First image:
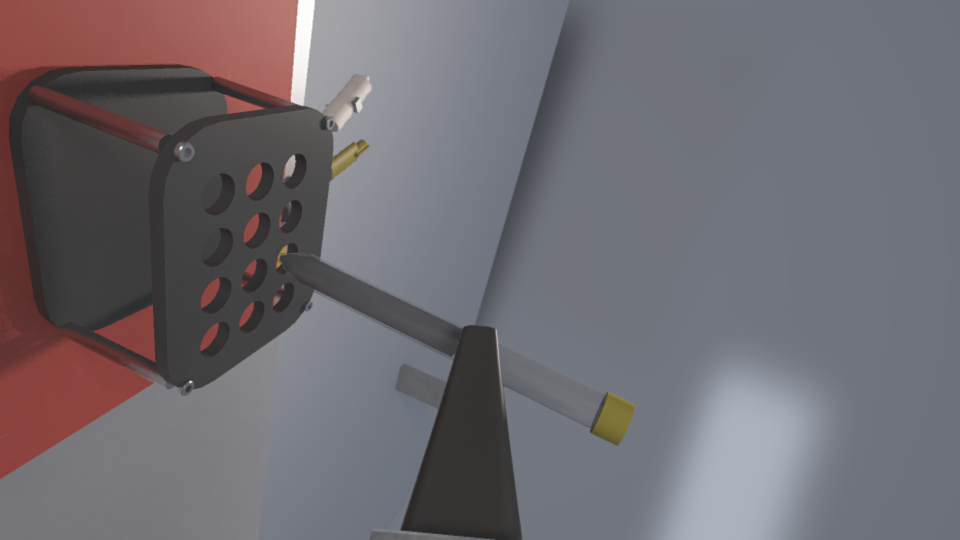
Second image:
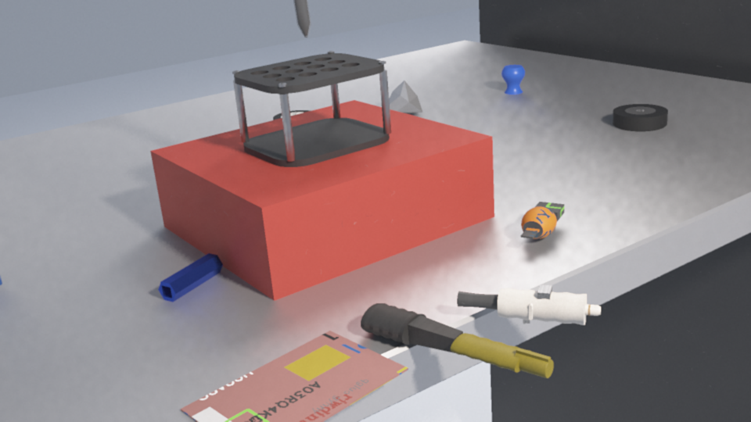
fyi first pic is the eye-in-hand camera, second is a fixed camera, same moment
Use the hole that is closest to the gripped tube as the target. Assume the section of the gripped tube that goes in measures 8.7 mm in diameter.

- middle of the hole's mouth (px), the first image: (217, 247)
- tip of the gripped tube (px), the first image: (279, 256)
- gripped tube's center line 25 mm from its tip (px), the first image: (357, 294)
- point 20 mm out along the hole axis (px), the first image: (279, 273)
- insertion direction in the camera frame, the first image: [-0.91, -0.36, 0.20]
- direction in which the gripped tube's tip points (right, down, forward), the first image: [-0.89, -0.40, 0.20]
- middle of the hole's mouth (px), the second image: (302, 63)
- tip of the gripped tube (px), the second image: (306, 37)
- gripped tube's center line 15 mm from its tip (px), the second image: (302, 13)
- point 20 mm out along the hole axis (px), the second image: (299, 31)
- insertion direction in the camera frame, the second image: [0.08, 0.93, 0.36]
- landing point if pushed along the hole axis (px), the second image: (309, 63)
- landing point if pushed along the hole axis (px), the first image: (229, 235)

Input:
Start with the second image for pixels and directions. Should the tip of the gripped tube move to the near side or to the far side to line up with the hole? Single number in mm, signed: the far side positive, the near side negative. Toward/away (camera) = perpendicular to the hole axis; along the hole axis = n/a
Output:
2

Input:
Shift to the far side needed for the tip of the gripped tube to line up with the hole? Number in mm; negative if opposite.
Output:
2

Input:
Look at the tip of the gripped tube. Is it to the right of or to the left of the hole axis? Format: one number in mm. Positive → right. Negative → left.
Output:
4

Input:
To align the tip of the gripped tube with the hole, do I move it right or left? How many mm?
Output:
4 mm left

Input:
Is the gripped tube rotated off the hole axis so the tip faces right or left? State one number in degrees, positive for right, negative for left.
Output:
3

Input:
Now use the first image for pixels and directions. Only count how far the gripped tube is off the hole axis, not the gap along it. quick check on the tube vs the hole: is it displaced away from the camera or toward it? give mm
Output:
away from the camera, 2 mm
